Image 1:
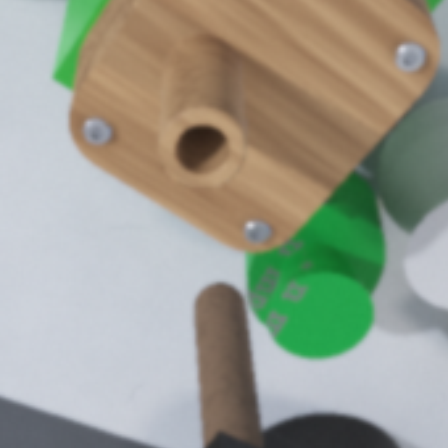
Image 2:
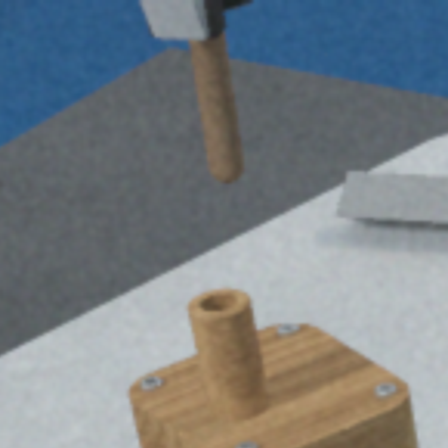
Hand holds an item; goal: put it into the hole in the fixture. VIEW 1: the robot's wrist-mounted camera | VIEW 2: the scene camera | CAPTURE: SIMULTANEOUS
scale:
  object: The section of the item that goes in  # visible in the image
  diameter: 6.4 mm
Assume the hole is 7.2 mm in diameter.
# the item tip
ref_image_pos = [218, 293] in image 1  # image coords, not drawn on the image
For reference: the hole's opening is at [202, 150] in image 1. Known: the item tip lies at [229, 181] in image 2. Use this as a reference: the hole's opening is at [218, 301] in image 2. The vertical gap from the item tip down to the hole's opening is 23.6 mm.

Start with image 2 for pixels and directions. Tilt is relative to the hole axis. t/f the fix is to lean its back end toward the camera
true
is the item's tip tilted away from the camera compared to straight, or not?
no
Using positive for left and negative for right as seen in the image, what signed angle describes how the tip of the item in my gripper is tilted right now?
2°
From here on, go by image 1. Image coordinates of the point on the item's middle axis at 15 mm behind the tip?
[226, 374]
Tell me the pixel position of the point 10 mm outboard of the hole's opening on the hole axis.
[202, 190]
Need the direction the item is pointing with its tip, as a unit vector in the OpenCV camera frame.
[-0.02, -0.72, 0.69]
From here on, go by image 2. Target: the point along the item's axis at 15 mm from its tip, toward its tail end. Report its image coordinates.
[216, 102]
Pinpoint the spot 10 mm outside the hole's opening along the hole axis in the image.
[208, 252]
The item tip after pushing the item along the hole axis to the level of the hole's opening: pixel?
[251, 299]
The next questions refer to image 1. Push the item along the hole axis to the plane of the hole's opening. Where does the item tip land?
[216, 189]
